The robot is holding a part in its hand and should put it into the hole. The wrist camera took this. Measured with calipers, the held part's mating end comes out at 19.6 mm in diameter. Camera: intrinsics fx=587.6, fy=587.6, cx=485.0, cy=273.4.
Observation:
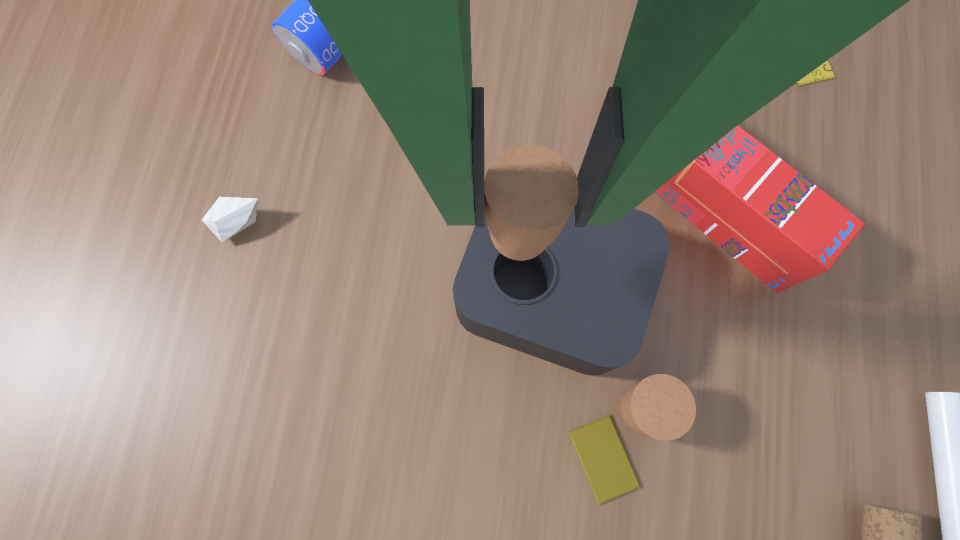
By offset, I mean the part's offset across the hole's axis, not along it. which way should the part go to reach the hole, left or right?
right
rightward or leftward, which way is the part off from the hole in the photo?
leftward
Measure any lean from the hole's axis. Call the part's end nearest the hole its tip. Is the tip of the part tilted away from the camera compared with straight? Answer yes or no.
no
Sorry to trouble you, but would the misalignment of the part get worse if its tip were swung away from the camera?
No
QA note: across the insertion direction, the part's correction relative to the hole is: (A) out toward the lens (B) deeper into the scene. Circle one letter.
B
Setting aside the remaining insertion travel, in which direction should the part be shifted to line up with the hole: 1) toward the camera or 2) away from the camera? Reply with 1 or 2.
2
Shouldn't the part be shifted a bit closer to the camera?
No
